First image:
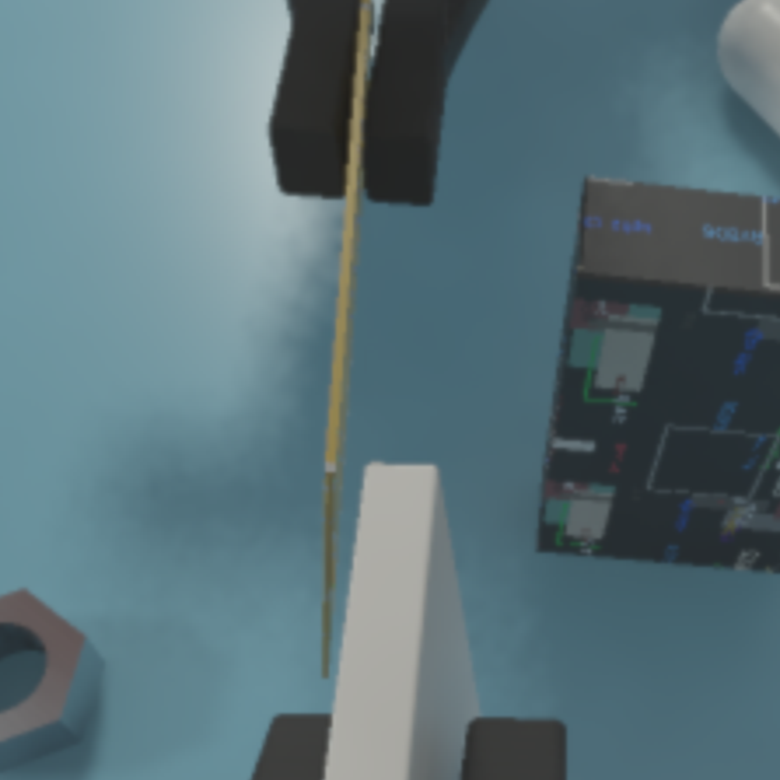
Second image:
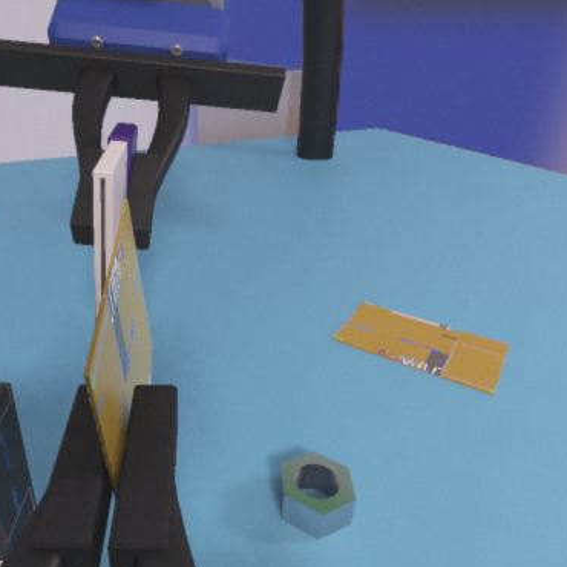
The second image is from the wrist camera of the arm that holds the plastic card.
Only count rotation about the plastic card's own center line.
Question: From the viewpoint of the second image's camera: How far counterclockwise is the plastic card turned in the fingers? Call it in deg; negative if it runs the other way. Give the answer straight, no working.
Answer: 6
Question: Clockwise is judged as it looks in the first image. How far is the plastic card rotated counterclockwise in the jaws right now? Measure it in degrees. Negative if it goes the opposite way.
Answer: -6
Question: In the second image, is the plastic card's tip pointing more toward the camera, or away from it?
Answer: away
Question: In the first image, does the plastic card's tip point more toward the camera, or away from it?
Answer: toward
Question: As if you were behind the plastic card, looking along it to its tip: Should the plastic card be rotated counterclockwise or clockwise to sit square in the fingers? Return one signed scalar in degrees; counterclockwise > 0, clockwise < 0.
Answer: -6
